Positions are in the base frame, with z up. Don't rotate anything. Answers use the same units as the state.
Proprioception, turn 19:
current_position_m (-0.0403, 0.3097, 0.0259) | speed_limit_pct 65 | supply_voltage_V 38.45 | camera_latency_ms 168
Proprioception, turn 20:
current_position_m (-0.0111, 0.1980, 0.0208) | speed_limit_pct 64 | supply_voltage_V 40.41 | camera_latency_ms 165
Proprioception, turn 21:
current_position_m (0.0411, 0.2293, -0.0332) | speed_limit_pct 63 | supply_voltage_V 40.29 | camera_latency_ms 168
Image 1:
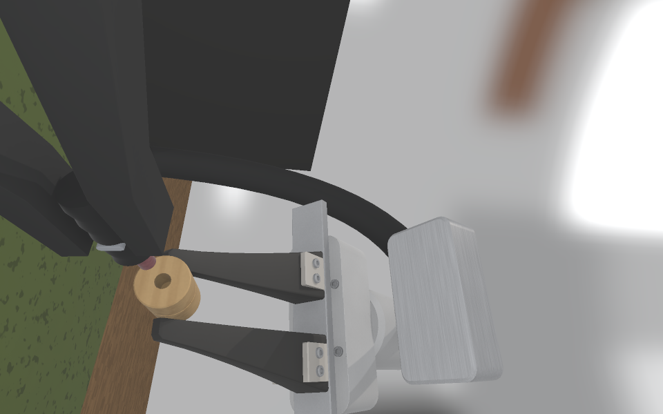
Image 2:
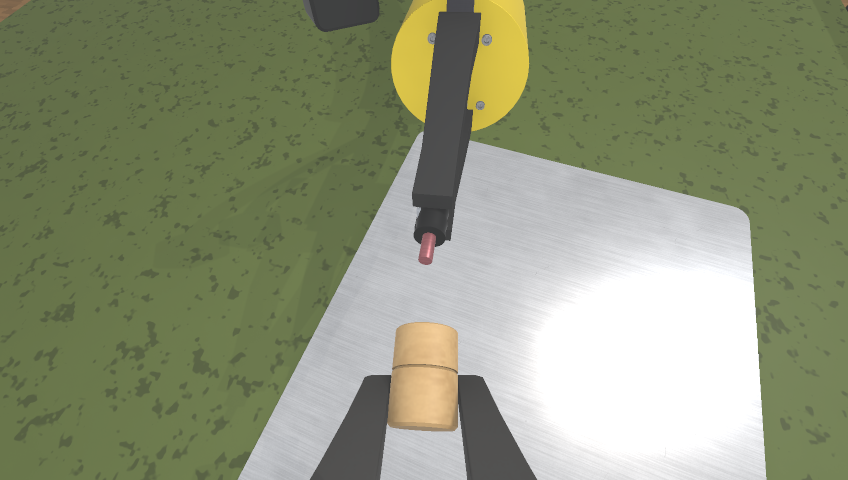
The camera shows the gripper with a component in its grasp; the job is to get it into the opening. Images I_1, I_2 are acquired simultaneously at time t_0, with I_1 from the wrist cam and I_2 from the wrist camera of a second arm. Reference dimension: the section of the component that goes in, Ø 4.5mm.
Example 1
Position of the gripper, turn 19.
(-0.0403, 0.3097, 0.0259)

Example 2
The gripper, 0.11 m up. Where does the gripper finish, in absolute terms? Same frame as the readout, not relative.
(0.0411, 0.2293, 0.0768)

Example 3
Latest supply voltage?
40.29 V
